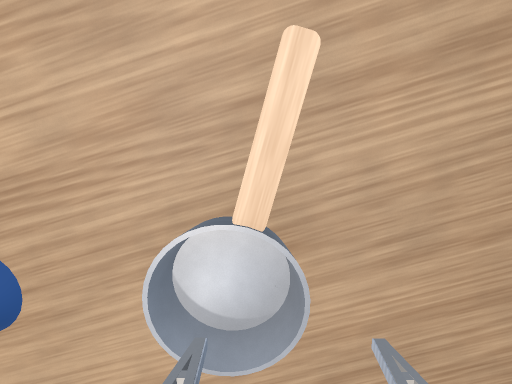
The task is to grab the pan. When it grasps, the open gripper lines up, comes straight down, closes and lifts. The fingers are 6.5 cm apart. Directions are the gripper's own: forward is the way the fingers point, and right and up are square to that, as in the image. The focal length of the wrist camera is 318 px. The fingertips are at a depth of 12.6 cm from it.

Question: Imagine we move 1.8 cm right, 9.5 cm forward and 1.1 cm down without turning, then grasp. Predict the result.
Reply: It swings in the fingers, since they grip too far from its center of mass.
